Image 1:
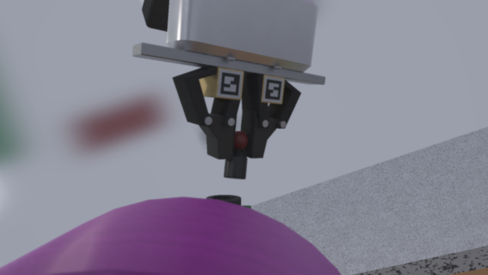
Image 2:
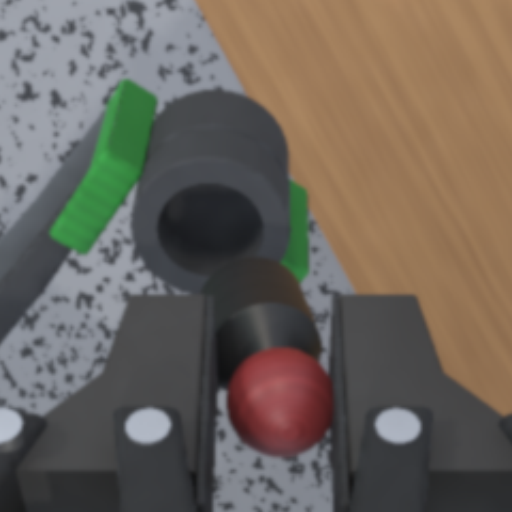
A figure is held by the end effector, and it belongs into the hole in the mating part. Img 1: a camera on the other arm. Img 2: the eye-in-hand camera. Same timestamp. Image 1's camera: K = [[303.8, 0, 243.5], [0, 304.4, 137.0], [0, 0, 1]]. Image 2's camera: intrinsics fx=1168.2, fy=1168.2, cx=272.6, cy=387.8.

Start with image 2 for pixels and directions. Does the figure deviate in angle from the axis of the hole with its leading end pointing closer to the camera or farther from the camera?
farther

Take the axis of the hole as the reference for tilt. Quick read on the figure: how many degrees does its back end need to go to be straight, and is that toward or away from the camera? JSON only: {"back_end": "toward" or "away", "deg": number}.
{"back_end": "away", "deg": 5.7}

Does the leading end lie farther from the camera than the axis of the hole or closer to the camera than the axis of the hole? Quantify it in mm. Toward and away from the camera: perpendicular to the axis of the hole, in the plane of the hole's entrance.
3.6 mm farther

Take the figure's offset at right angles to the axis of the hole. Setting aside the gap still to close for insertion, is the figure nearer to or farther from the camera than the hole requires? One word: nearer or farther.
farther

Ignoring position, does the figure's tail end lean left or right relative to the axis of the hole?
right

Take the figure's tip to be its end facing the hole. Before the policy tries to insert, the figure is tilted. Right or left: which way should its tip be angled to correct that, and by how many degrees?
Right, 9.0 degrees

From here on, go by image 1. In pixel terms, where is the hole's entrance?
(223, 197)

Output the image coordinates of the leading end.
(234, 178)

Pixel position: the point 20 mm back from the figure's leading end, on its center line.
(237, 147)

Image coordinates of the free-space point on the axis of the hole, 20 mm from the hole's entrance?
(223, 165)

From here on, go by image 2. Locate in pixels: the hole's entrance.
(210, 231)

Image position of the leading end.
(250, 303)

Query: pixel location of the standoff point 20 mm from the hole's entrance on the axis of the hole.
(203, 312)

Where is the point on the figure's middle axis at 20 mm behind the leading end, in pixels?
(275, 383)

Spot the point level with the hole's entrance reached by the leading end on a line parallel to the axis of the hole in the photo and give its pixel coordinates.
(251, 255)

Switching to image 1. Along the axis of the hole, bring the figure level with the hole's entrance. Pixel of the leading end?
(234, 197)

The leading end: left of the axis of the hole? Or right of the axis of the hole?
right

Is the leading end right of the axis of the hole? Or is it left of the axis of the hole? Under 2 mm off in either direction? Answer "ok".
right

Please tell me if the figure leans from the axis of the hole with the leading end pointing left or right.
left

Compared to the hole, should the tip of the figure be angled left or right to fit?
Right.
